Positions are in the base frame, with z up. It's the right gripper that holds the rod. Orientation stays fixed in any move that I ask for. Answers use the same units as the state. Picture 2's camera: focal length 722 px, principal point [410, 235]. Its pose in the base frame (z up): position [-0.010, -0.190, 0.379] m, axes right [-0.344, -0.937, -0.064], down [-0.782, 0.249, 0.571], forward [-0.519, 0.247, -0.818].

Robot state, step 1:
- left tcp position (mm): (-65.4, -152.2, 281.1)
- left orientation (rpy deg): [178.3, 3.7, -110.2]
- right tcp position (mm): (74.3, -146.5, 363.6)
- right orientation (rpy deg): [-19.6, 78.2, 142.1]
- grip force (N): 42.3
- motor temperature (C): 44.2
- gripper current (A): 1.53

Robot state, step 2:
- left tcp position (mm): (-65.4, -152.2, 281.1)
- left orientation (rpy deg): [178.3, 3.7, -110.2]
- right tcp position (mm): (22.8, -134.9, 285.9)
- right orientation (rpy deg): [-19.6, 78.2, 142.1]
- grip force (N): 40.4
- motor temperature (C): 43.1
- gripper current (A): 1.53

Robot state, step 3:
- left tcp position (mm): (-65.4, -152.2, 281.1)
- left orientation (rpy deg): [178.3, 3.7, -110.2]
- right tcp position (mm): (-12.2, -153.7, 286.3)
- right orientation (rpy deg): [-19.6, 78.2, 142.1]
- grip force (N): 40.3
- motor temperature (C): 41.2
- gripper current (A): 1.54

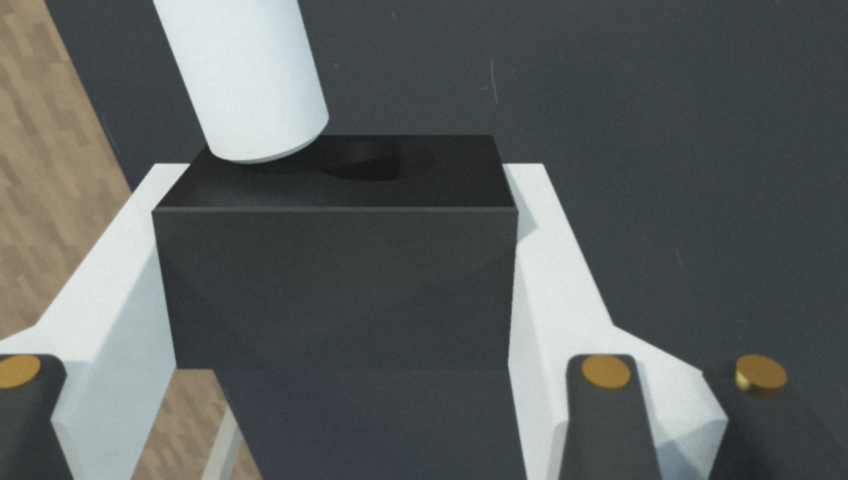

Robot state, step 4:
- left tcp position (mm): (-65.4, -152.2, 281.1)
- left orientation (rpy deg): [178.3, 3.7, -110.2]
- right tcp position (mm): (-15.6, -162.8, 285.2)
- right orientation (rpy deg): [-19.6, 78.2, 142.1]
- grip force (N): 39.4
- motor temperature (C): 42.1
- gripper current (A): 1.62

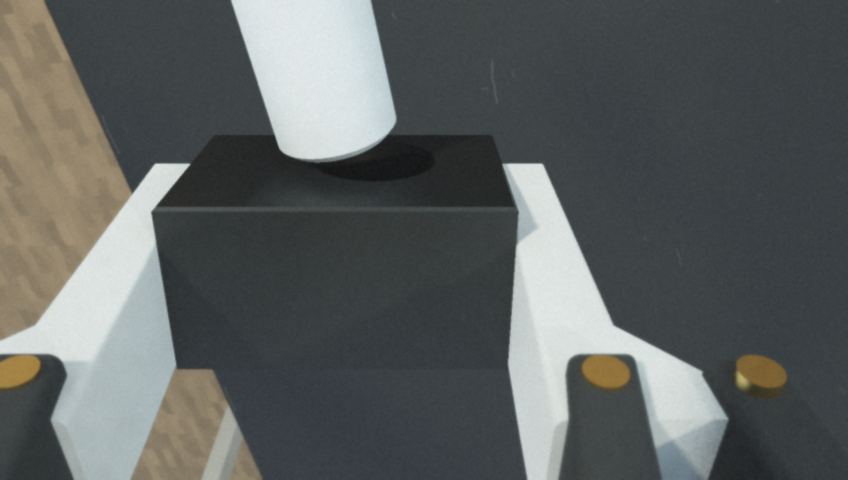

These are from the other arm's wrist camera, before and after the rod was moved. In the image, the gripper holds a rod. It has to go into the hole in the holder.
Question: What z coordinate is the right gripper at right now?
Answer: 285.2 mm
